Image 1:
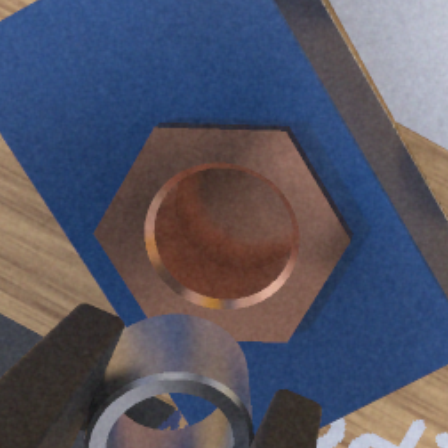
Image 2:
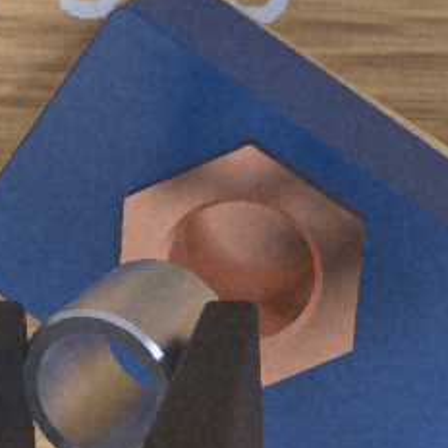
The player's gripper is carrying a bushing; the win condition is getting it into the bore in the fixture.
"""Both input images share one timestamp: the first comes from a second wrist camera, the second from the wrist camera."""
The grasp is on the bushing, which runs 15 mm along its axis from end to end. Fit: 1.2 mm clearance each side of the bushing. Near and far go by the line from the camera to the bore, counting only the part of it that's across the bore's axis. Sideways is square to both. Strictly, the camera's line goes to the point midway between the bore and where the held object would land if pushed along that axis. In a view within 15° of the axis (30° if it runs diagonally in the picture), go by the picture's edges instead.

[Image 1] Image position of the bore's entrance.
[222, 237]
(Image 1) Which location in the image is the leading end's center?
[171, 381]
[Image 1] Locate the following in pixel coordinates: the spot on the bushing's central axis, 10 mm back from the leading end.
[170, 423]
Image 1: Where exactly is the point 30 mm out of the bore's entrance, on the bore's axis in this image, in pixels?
[173, 312]
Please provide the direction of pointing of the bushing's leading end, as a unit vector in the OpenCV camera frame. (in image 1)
[-0.24, -0.31, 0.92]
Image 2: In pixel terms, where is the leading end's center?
[160, 335]
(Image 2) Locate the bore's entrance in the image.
[239, 275]
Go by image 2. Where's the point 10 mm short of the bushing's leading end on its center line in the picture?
[119, 374]
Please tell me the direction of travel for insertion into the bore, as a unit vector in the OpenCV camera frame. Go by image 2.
[0.00, -0.20, 0.98]
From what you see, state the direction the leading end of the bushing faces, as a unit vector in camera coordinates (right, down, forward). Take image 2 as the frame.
[0.26, -0.21, 0.94]
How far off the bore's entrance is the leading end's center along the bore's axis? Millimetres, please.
34 mm
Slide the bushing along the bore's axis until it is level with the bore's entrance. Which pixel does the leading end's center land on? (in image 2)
[212, 232]
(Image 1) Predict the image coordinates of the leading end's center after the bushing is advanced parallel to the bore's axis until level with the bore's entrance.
[227, 283]
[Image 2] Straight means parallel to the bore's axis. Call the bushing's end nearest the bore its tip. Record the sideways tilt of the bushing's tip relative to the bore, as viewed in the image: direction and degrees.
Right, 13°
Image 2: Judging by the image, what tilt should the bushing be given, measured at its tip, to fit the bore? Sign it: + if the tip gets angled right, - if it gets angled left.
-13°
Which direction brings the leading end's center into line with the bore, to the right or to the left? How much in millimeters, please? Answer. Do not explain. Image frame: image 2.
6 mm right
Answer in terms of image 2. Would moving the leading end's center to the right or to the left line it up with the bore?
Right
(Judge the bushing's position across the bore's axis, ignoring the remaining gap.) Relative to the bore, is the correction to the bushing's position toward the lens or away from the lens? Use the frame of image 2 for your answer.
Away from the lens
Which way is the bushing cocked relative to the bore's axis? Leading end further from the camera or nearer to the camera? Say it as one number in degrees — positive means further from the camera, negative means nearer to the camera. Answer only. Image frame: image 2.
-7
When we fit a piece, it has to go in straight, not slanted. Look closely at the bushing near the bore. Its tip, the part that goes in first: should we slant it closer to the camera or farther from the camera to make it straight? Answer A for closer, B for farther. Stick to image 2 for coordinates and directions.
B
